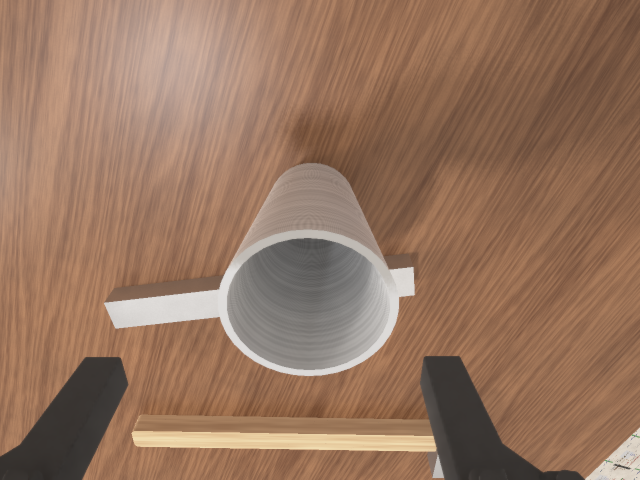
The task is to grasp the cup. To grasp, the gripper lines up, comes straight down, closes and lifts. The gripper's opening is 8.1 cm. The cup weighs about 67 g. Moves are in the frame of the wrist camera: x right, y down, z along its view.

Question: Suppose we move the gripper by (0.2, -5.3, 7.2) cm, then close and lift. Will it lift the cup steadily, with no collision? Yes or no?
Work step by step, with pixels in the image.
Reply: Open fingertips: (201, 200) and (389, 199)
Their height above the table: 7.0 cm
Way in: clear.
The fingers overlap it by 3.5 cm from their tips.
They meet a corner or a slope.
That's too steep for friction to hold.
Answer: No

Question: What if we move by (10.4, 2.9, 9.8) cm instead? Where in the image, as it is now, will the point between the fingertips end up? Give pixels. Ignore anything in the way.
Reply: (505, 372)

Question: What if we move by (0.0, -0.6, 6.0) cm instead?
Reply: (288, 314)

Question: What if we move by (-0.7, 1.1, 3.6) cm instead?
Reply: (263, 374)

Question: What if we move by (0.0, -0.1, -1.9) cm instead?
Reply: (264, 389)
